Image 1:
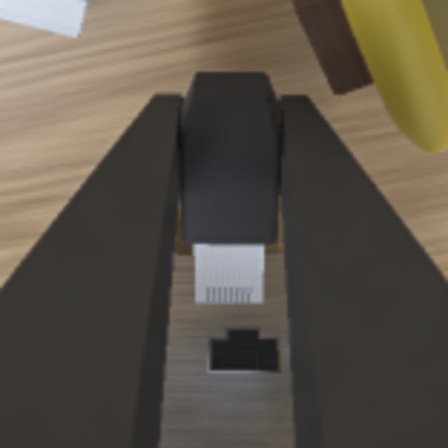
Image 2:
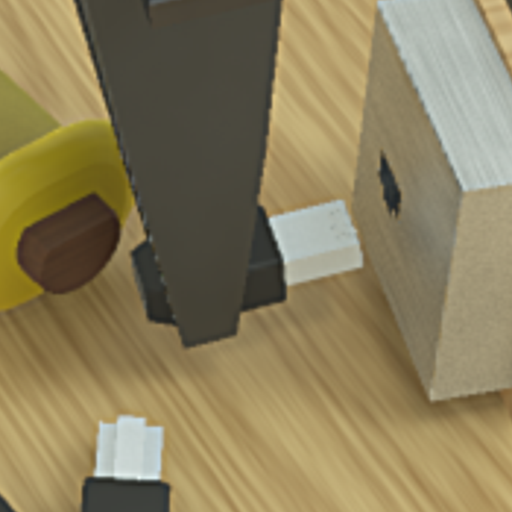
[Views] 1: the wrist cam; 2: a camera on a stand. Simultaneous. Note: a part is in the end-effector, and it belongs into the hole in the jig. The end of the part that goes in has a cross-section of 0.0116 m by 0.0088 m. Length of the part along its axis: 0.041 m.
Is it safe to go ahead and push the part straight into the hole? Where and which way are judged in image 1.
Not yet. Tilt the part's back end 8 degrees toward the viewer, pivoting on its tip. Move the part 2.7 mm to the right and 8.6 mm toward the viewer. Then push it straight in.
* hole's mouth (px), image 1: (244, 355)
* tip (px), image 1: (228, 291)
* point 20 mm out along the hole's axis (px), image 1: (245, 281)
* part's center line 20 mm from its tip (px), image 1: (229, 199)
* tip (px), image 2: (352, 232)
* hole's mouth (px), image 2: (390, 184)
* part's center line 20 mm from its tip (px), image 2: (249, 258)
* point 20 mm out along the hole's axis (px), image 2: (287, 200)
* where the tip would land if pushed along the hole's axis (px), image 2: (389, 227)
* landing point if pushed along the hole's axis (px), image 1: (229, 317)

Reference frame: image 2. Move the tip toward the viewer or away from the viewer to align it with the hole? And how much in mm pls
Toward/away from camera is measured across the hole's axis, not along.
4.5 mm toward

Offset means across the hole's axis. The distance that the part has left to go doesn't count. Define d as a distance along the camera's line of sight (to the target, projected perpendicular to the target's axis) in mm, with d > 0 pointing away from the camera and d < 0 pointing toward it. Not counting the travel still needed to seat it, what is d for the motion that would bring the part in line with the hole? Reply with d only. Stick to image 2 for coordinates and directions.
-4.5
